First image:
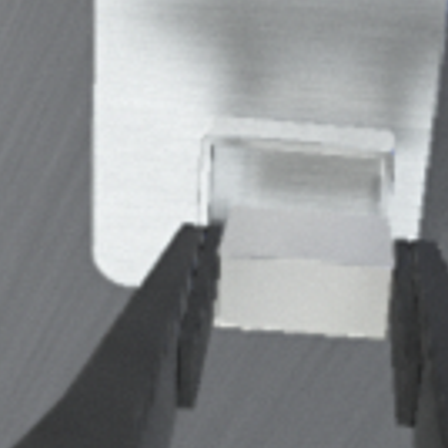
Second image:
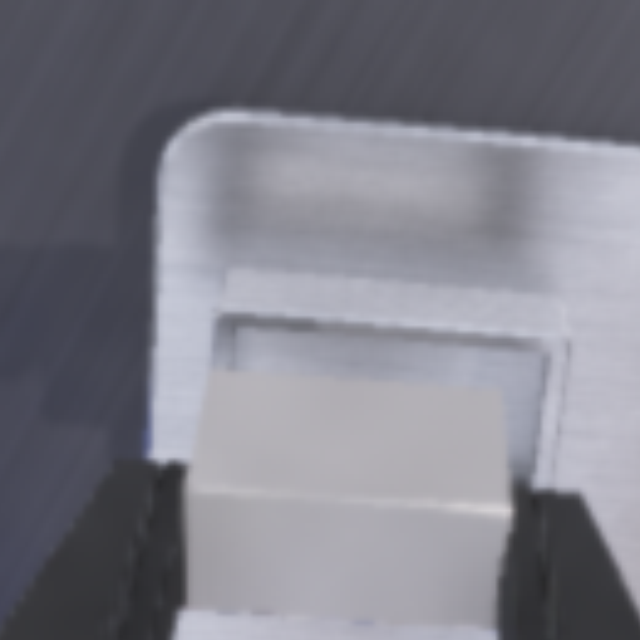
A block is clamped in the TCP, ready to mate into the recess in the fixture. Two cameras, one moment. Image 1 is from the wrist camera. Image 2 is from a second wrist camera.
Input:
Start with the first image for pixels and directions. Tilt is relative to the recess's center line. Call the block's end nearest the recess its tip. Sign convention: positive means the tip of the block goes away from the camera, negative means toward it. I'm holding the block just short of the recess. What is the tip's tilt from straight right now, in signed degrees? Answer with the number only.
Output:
2.5
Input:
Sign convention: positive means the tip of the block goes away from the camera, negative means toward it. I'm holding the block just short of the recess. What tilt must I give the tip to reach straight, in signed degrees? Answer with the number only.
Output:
-2.5
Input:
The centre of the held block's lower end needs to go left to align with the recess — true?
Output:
Yes
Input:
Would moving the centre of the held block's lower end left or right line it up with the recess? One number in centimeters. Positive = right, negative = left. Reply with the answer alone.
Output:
-0.28
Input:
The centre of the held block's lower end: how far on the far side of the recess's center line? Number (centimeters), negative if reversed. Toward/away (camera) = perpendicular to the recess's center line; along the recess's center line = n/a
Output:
0.31
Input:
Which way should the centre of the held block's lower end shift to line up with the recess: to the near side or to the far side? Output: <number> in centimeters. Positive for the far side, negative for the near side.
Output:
-0.31
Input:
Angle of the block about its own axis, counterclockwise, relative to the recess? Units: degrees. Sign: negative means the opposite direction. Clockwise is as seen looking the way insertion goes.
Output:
0.8
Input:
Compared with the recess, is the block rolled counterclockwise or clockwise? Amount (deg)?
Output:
Counterclockwise, 0.8 degrees
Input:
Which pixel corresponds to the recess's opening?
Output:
(294, 195)
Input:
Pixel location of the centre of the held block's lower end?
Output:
(308, 244)
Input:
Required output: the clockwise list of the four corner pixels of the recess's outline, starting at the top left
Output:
(211, 144), (385, 159), (375, 245), (206, 230)
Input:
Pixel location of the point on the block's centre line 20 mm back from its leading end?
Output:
(303, 296)
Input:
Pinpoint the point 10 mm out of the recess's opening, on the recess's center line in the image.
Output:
(291, 219)
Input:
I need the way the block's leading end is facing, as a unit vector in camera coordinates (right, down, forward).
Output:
[0.07, -0.36, 0.93]
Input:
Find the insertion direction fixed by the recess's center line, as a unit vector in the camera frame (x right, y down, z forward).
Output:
[0.07, -0.40, 0.91]
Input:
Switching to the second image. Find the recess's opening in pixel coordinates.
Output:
(384, 416)
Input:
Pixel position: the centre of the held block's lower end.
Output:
(351, 435)
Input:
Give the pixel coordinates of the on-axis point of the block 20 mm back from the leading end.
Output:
(343, 559)
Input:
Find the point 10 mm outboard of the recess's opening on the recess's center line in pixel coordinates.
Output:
(382, 465)
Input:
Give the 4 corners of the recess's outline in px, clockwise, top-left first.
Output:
(232, 326), (550, 353), (531, 503), (223, 477)
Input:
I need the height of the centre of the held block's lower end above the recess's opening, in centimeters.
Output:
1.15 cm
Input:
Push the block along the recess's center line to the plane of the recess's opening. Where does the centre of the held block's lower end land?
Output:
(355, 380)
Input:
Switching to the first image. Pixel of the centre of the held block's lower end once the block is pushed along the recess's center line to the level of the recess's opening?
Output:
(310, 215)
